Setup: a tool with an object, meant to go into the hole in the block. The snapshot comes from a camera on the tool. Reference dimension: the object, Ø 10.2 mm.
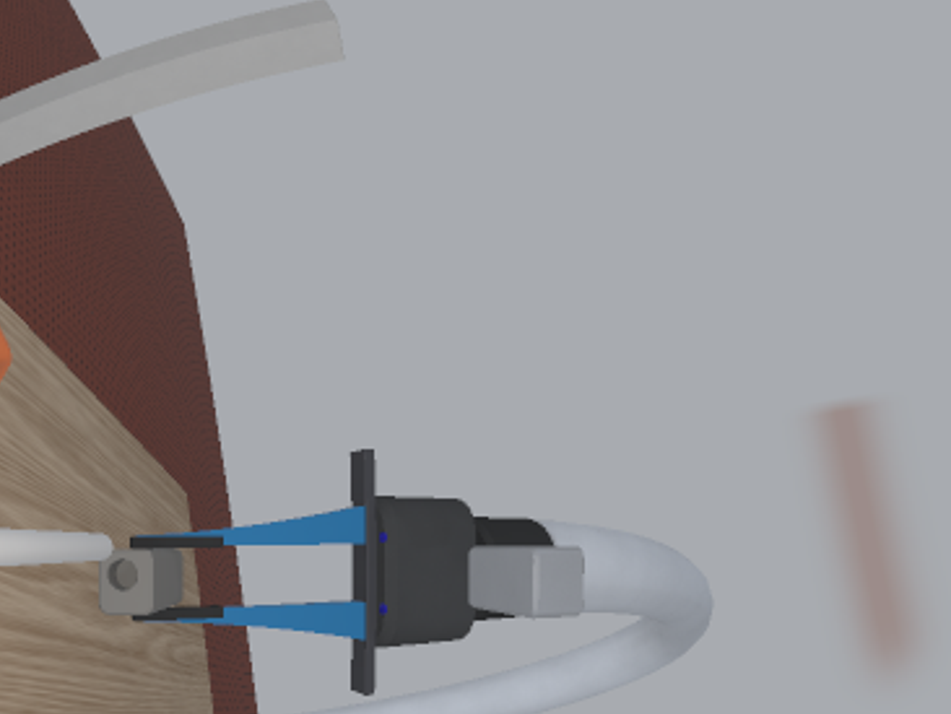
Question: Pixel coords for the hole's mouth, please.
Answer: [122, 575]
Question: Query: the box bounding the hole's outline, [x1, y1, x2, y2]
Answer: [107, 559, 136, 590]
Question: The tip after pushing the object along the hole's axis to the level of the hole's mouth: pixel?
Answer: [111, 546]
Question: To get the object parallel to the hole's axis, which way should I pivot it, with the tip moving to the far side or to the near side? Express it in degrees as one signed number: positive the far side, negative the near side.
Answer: 0
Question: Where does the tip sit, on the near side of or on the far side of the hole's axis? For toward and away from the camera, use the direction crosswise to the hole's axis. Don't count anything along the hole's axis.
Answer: far side
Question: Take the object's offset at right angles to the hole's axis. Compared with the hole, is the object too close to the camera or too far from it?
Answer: Too far
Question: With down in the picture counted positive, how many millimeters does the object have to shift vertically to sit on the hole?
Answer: 11 mm
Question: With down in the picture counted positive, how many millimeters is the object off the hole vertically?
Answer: -11 mm
